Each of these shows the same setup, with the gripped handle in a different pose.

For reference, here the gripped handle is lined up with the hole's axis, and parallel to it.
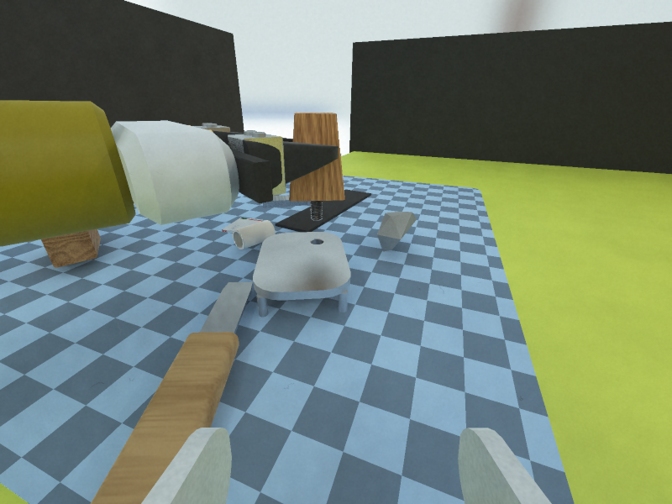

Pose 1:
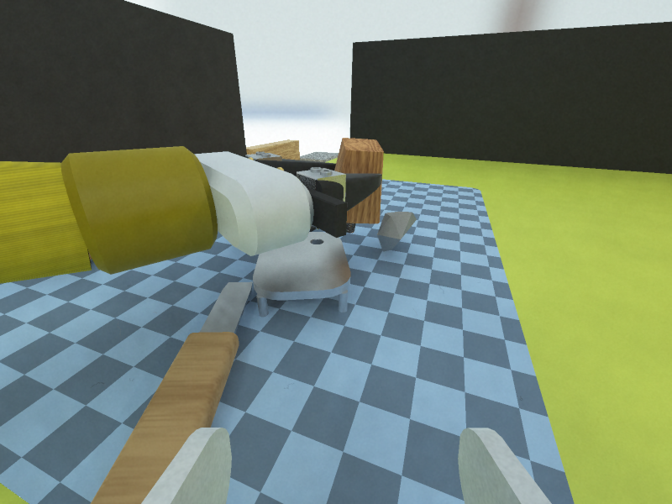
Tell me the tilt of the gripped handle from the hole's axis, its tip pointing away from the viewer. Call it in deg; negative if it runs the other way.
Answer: 12

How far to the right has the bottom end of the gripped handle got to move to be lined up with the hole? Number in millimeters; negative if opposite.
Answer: -23.1

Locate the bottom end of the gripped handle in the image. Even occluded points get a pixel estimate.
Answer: (349, 230)

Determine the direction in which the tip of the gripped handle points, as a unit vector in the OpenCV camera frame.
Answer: [-0.09, 0.79, 0.60]

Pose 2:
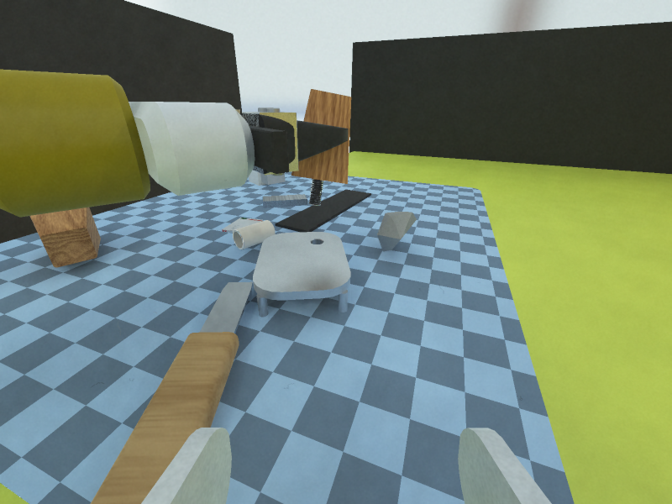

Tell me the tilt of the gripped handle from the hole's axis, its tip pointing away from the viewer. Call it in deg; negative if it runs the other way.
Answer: -8

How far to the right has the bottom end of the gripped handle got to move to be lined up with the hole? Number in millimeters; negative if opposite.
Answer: 1.2

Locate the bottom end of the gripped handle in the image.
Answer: (314, 204)

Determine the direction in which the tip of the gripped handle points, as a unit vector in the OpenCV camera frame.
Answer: [-0.16, 0.94, 0.29]

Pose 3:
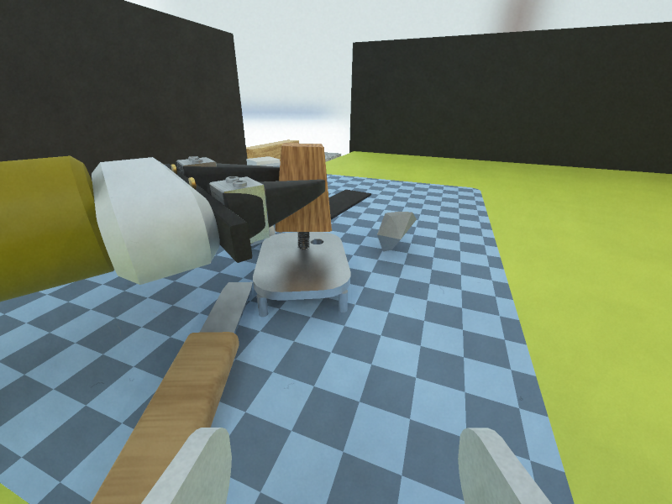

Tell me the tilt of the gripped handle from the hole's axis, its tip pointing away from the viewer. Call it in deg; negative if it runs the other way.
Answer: -2

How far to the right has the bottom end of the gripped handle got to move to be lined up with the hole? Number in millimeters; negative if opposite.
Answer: 9.0

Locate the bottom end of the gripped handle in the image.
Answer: (303, 247)

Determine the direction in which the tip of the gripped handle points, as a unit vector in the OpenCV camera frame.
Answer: [-0.04, 0.92, 0.40]

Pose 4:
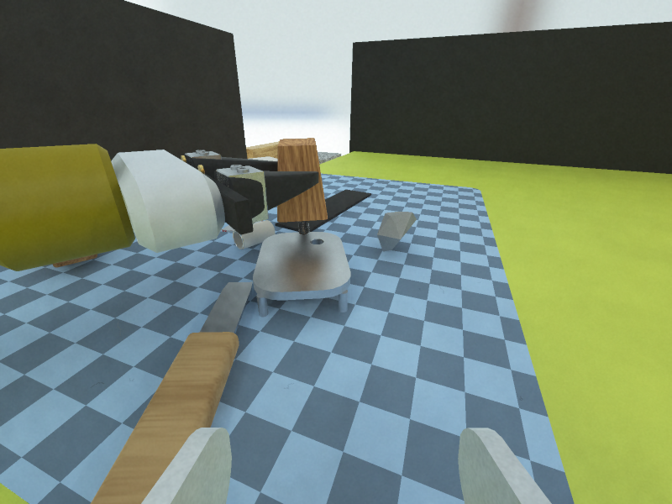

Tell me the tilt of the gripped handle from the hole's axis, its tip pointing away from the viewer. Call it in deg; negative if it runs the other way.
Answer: 5

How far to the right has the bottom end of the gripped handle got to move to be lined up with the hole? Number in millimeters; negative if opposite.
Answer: 8.8

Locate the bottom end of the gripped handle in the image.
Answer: (304, 232)

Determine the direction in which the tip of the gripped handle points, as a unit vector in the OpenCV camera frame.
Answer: [0.01, 0.86, 0.51]

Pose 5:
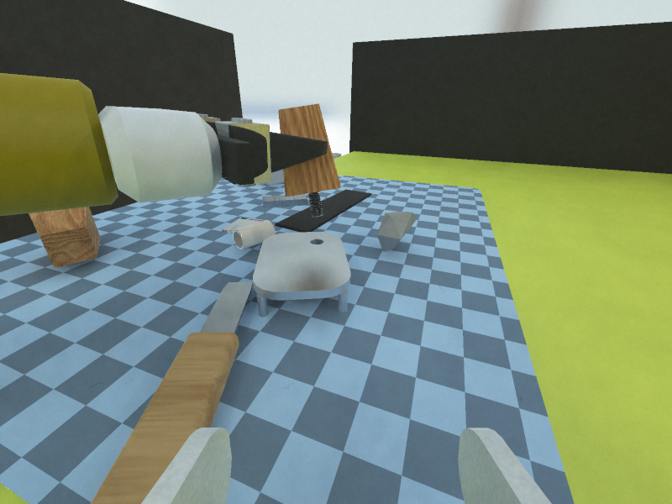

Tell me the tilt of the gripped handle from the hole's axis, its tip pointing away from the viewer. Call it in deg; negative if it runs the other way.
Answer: -8

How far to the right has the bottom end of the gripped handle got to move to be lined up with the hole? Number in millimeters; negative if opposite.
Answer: -0.7

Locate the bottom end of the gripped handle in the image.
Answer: (317, 215)

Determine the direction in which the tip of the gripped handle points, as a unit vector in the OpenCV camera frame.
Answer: [0.15, 0.94, 0.31]

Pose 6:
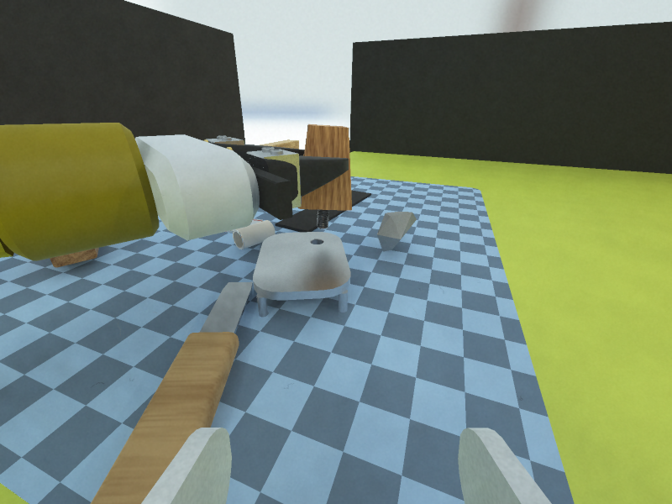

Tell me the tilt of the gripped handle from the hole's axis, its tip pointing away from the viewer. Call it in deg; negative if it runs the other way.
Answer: -2

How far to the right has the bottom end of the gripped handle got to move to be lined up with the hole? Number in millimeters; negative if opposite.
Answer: -3.9

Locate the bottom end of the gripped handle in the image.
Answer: (322, 227)

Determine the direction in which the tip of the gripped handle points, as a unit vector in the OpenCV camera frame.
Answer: [-0.06, 0.91, 0.40]
